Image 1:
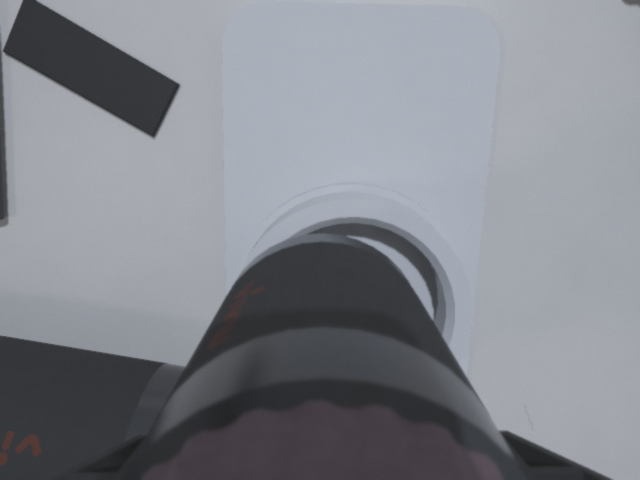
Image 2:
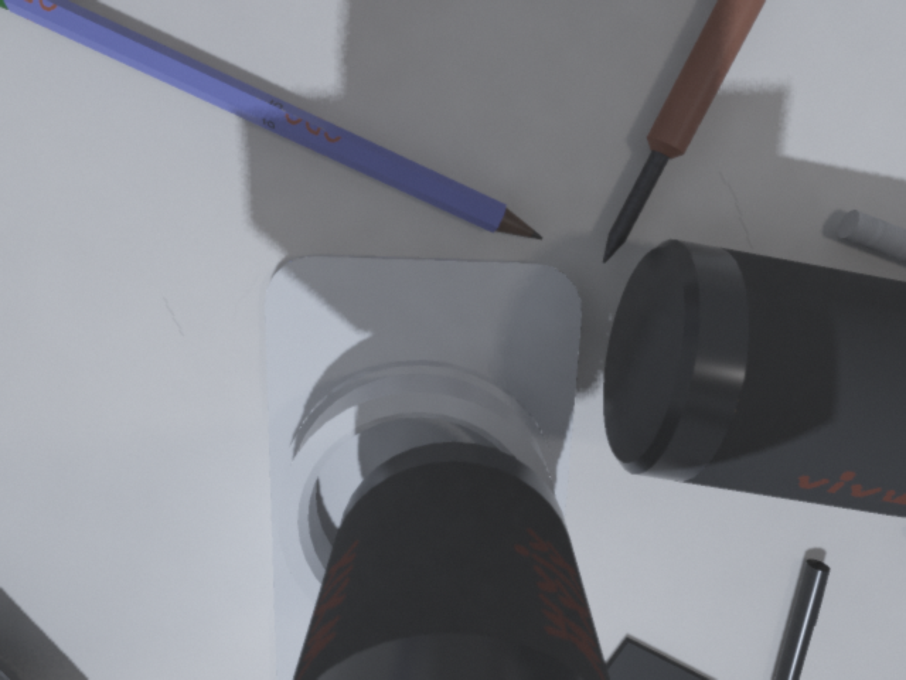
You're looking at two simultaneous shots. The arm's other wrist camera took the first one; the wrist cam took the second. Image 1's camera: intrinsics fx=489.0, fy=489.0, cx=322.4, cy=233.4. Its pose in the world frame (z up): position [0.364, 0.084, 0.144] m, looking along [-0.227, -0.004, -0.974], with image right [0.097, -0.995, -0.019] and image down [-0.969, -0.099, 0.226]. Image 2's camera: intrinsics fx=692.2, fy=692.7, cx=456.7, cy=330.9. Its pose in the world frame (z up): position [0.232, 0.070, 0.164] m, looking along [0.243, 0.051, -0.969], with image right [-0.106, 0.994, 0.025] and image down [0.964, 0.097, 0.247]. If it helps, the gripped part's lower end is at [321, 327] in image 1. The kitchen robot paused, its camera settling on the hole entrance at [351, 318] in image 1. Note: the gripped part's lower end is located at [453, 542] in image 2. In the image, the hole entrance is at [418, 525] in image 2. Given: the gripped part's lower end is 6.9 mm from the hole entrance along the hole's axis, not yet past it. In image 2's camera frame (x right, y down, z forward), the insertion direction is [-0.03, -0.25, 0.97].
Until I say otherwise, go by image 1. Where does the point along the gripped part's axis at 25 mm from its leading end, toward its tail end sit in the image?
[322, 376]
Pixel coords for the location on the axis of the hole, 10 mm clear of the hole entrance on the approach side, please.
[353, 334]
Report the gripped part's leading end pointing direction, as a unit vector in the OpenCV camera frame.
[-0.01, -0.20, 0.98]
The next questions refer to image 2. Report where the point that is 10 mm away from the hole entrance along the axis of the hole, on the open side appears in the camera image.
[417, 549]
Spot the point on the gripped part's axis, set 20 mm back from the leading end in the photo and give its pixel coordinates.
[452, 600]
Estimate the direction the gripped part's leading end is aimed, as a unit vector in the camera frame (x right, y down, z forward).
[0.00, -0.27, 0.96]
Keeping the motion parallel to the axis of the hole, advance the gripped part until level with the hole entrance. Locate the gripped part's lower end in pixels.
[452, 525]
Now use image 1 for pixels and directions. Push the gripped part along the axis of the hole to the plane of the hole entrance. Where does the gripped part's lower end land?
[322, 317]
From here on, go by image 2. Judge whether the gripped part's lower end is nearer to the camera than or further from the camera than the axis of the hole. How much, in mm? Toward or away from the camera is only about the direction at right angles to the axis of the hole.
0.1 mm further
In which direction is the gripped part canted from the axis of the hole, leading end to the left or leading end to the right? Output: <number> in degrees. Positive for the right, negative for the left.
1
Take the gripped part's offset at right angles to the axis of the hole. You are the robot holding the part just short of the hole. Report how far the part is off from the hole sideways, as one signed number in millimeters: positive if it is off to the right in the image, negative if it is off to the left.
+7.8 mm
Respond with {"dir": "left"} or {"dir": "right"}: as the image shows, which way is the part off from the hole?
{"dir": "right"}
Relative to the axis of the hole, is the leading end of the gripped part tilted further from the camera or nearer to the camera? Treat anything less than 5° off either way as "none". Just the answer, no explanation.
none
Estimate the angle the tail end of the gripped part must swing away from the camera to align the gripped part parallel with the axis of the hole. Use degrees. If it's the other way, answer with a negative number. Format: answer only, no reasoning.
-1
